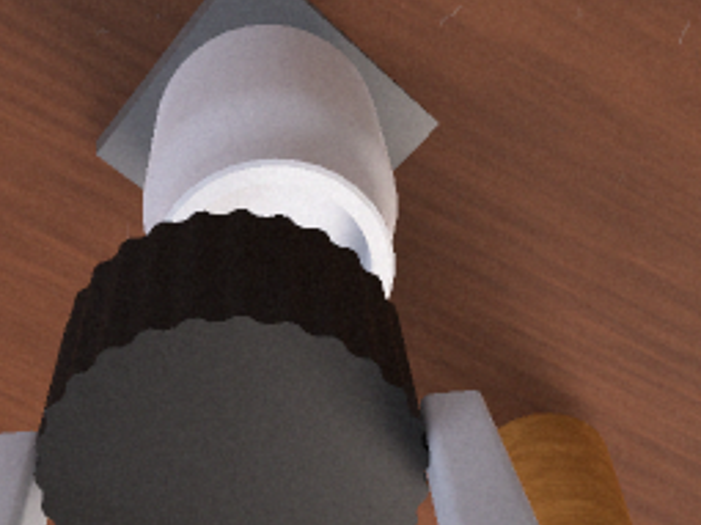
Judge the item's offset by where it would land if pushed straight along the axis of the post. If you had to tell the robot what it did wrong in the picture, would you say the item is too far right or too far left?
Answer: I'd say it's too far left.
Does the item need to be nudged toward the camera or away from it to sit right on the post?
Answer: Away from it
